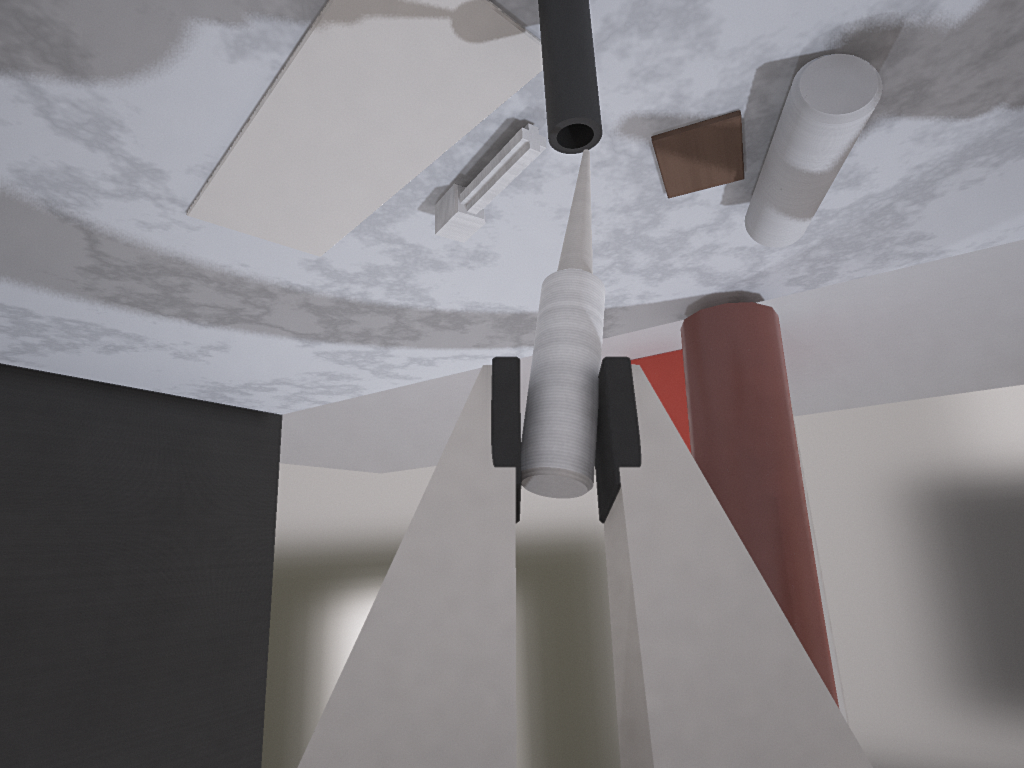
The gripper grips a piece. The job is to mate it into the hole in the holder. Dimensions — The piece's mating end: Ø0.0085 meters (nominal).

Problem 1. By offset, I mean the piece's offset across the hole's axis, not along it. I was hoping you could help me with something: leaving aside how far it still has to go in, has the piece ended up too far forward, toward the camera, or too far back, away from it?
forward

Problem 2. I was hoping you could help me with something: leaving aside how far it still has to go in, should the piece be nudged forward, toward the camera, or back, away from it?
back

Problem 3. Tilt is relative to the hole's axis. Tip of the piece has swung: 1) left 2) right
2

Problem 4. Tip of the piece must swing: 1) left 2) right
1

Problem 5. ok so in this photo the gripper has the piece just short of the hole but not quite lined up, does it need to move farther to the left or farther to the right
farther to the left

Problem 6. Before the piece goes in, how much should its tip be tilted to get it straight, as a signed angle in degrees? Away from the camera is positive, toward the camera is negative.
-16°

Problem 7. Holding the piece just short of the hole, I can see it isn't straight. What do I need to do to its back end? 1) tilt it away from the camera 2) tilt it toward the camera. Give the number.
1
